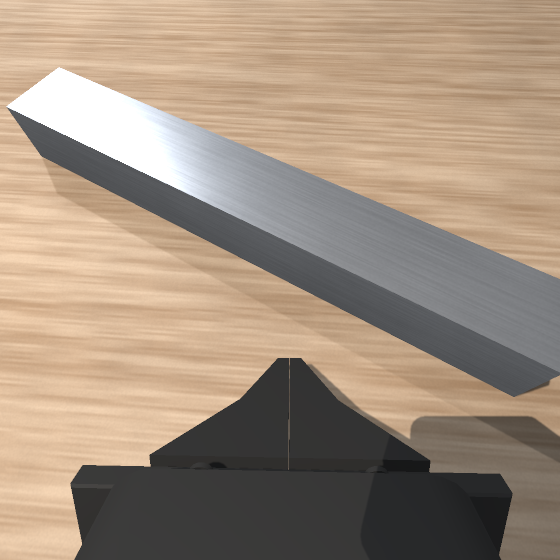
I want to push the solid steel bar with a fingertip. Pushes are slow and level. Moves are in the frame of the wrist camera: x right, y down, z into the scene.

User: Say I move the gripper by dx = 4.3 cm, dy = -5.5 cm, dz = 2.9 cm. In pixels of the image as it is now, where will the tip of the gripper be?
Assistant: (392, 220)

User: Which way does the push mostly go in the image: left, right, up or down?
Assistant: up

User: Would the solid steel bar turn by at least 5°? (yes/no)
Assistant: yes

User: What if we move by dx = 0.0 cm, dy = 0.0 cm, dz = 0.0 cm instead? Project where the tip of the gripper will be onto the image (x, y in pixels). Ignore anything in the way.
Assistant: (289, 368)

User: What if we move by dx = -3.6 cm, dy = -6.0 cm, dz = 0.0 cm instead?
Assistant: (183, 193)

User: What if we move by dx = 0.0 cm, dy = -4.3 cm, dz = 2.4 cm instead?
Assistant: (288, 249)

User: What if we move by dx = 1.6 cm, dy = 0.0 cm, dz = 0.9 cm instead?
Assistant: (333, 363)
